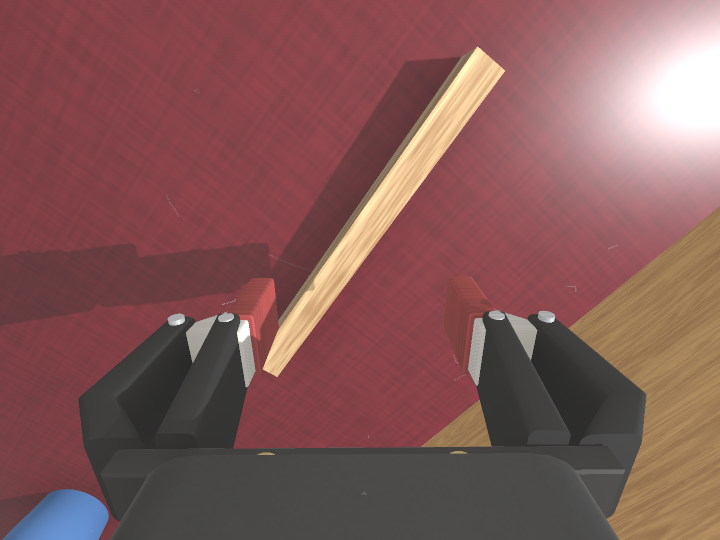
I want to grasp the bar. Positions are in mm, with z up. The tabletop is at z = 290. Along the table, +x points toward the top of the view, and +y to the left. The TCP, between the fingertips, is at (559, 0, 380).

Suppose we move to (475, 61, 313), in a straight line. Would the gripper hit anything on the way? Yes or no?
No

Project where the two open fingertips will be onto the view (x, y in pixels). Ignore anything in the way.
(218, 369) and (320, 368)

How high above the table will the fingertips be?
23 mm

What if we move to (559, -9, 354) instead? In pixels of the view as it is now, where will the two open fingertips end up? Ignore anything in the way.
(307, 278) and (452, 277)

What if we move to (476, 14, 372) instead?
(266, 440) and (399, 439)

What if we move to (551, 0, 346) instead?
(292, 285) and (428, 284)

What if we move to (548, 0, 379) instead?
(279, 326) and (442, 324)
